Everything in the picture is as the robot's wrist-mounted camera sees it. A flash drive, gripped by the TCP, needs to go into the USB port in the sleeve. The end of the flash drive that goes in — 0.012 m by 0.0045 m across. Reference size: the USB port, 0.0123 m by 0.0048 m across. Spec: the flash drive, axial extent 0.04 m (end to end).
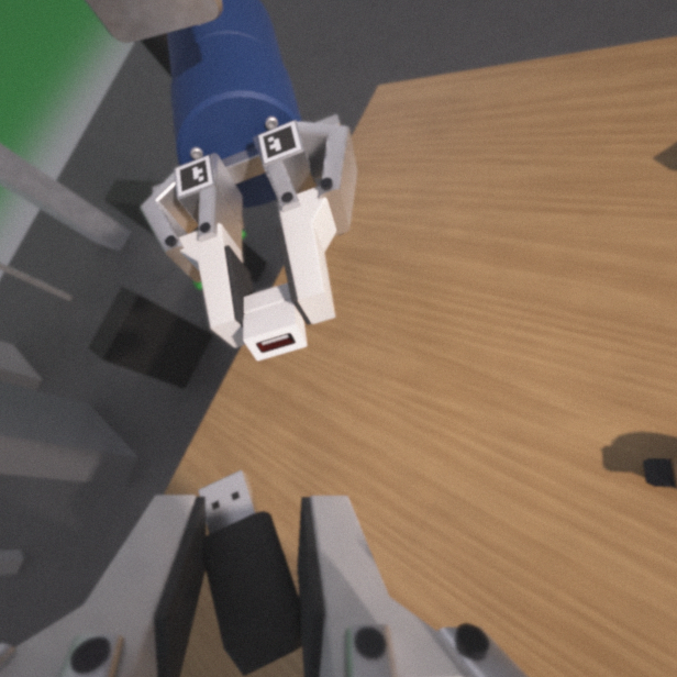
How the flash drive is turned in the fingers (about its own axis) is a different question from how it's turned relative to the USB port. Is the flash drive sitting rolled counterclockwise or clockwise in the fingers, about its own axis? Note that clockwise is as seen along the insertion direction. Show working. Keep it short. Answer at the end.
Across its tip, its midline runs from [201, 491] to [244, 471]
Square in the fingers, that would run from [199, 489] to [245, 473]
So it's rolled about 17° counterclockwise
=> counterclockwise

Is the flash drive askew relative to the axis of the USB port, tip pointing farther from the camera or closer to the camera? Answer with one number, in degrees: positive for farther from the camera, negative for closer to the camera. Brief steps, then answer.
If it were straight, the flash drive would be seen about 66° from end-on
It's seen about 69° from end-on
Its tail end leans 69 - 66 = 3° farther from the camera, so its tip points closer to the camera
=> -3

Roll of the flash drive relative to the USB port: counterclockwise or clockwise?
clockwise

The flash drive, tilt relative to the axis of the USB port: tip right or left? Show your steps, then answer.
Tip at [223, 481]
30 mm back along its center line: [258, 606]
If it were straight, that would be at [216, 617]
The difference has a component of 41.8 px right
At about 4.78 px/mm, that's 41.8 / 4.78 = 8.7 mm
Its tail end leans asin(8.7 / 30) = 17° that way, so its tip points left
=> left

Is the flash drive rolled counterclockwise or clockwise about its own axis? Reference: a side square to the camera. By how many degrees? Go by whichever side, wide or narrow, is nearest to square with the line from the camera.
16° counterclockwise
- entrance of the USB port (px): [275, 343]
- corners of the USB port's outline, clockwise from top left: [256, 343], [289, 333], [294, 342], [262, 352]
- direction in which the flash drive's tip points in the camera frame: [-0.38, -0.77, 0.51]
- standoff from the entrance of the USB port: 50.6 mm
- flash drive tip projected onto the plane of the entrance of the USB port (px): [229, 341]
